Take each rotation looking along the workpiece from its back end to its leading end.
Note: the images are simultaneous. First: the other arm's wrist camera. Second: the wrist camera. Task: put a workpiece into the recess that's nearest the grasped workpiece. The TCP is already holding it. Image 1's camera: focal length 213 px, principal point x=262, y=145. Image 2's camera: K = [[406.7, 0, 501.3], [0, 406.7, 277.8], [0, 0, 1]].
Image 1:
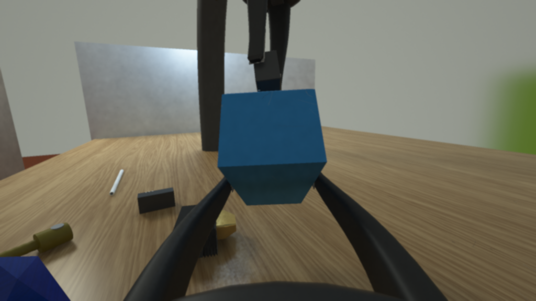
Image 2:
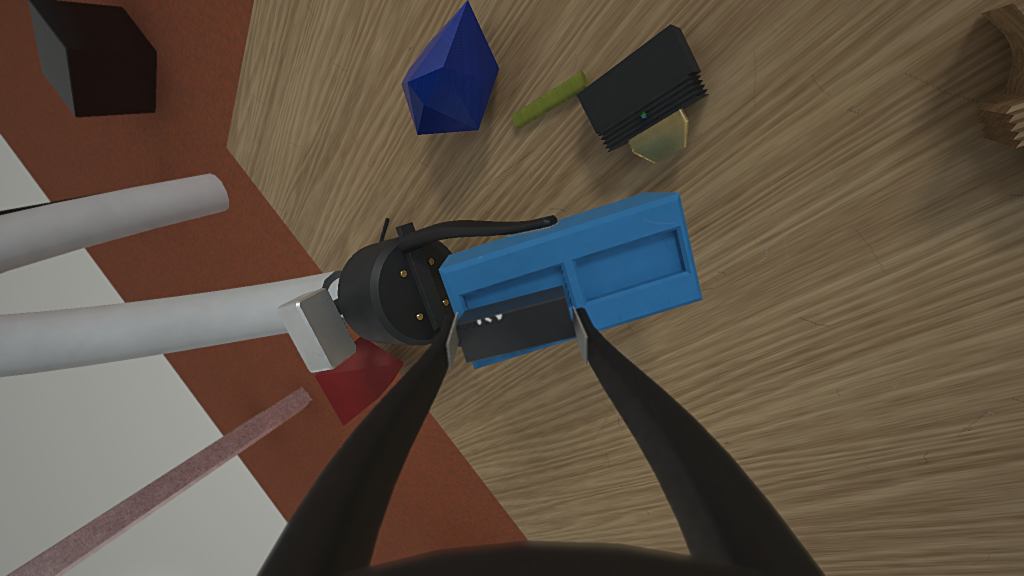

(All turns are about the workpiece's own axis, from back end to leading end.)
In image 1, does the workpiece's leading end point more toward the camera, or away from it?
toward
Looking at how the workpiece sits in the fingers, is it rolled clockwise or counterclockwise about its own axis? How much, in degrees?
counterclockwise, 12.8 deg
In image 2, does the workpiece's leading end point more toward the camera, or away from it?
away
